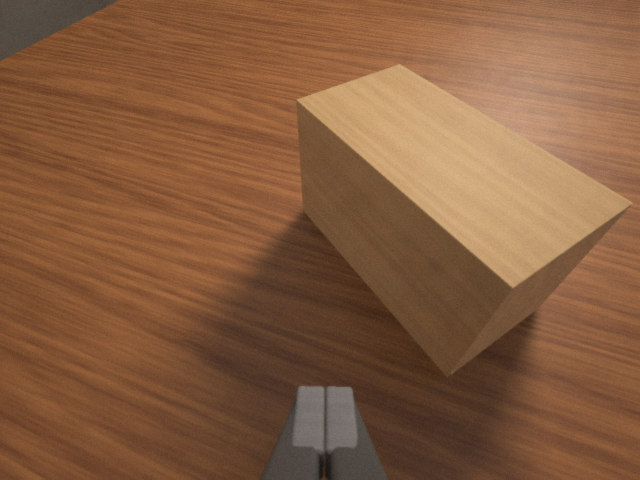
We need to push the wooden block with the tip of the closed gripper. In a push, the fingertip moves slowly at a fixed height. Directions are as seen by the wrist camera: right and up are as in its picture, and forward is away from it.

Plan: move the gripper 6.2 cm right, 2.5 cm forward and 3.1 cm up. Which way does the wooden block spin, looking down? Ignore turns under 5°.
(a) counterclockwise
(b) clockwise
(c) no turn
a
